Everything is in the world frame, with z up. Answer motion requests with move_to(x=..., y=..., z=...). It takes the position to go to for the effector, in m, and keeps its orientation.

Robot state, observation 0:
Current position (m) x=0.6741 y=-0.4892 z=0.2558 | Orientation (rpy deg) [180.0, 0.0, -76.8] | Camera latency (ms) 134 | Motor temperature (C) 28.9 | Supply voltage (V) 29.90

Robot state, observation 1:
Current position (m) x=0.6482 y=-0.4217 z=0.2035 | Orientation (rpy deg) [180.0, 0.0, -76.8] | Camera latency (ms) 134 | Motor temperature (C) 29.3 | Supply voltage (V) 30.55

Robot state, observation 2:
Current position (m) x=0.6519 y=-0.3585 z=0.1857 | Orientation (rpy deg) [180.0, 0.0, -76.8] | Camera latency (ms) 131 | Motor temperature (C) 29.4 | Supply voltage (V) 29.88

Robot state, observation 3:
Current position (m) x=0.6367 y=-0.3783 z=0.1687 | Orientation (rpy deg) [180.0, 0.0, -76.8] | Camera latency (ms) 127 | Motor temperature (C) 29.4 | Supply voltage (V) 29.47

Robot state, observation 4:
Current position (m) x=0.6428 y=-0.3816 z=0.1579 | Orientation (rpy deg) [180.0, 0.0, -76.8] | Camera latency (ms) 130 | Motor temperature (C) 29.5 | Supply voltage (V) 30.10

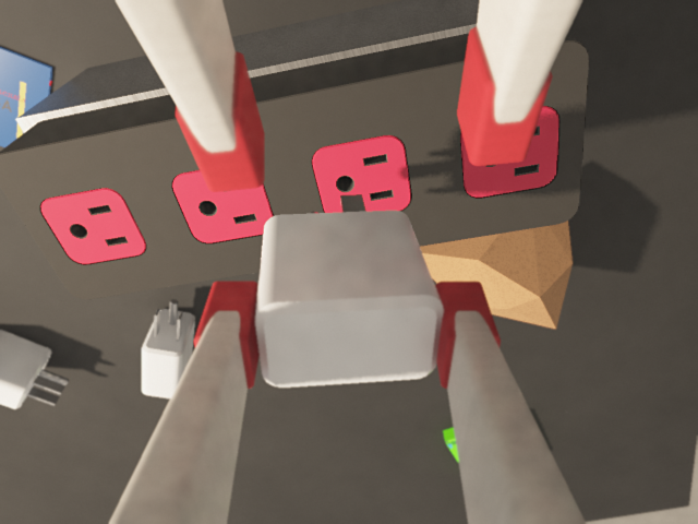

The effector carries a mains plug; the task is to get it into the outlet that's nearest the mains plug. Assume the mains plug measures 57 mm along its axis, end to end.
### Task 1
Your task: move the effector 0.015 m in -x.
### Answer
move_to(x=0.6278, y=-0.3816, z=0.1579)
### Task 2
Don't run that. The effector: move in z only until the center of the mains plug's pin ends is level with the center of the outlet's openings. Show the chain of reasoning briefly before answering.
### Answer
Now at x=0.6428 y=-0.3816 z=0.1579
Move by x=0.0000 y=0.0000 z=-0.0218
x: 0.6428 + 0.0000 = 0.6428
y: -0.3816 + 0.0000 = -0.3816
z: 0.1579 - 0.0218 = 0.1361
So: move_to(x=0.6428, y=-0.3816, z=0.1361)
